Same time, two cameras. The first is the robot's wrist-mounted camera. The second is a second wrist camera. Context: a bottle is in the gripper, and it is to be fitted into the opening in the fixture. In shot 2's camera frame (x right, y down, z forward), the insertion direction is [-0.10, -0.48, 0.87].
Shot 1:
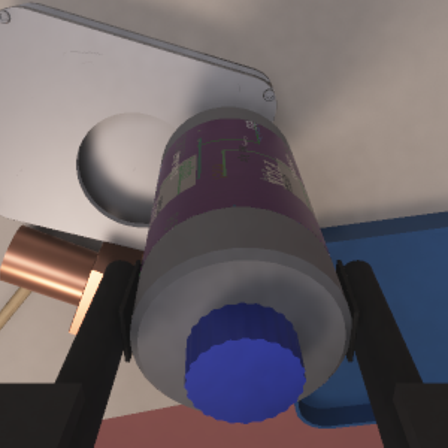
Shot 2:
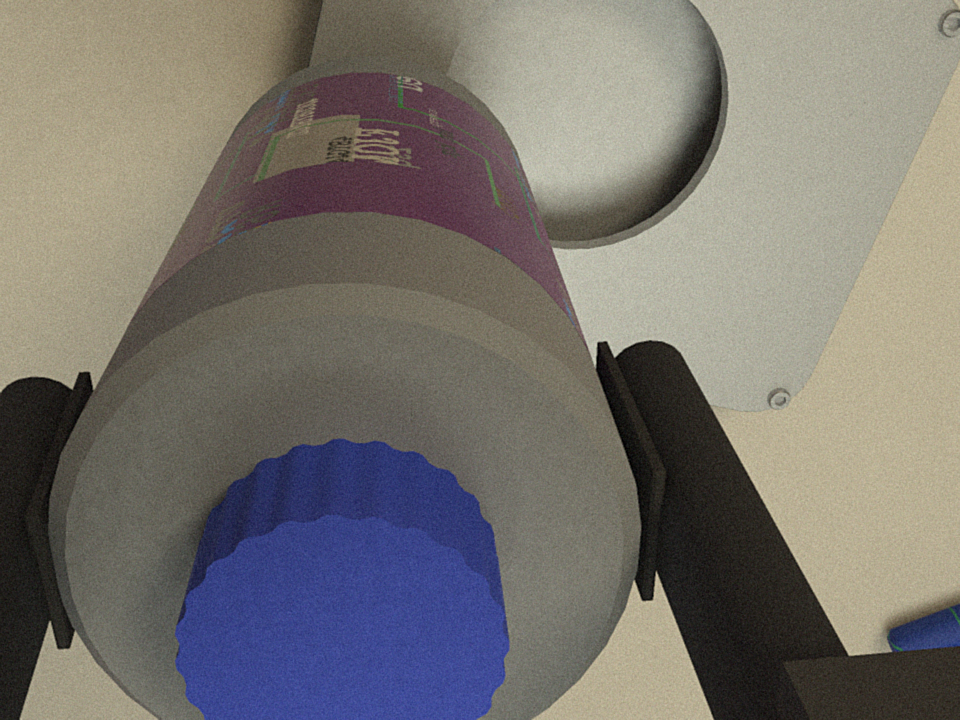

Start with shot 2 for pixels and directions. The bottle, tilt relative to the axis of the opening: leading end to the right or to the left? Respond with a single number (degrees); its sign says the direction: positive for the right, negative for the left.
1

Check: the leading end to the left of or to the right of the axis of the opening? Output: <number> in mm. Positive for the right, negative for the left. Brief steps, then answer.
Leading end at (373, 211), opening at (585, 114)
Gap along the axis ≈ 22.3 mm
Pushed straight in, it lands at (370, 170)
Its miss has a component of 221.6 px to the left
Scale that way ≈ 5.19 px/mm
Offset = 221.6 / 5.19 = 42.7 mm
=> -42.7

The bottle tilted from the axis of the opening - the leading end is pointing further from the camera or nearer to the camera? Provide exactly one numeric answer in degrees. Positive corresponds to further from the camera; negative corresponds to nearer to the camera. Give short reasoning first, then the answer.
If it were straight, the bottle would be seen about 21° from end-on
It's seen about 18° from end-on
Its rear end leans 21 - 18 = 3° nearer to the camera, so its leading end points further from the camera
=> 3
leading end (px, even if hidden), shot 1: (227, 170)
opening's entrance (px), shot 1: (137, 173)
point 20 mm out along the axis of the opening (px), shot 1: (130, 190)
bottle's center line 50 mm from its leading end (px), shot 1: (232, 231)
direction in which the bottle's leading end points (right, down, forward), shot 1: [-0.05, -0.54, 0.84]
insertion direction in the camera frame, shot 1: [-0.01, -0.50, 0.87]
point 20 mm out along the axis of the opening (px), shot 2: (606, 146)
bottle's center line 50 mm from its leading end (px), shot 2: (365, 325)
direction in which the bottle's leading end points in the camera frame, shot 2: [-0.06, -0.43, 0.90]
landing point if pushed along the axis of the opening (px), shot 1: (227, 153)

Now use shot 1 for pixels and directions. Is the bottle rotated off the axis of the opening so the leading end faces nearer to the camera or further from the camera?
nearer

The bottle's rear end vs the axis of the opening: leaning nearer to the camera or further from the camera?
further

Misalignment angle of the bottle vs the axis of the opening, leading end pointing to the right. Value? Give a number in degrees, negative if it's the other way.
-3

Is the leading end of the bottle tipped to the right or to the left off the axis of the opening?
left
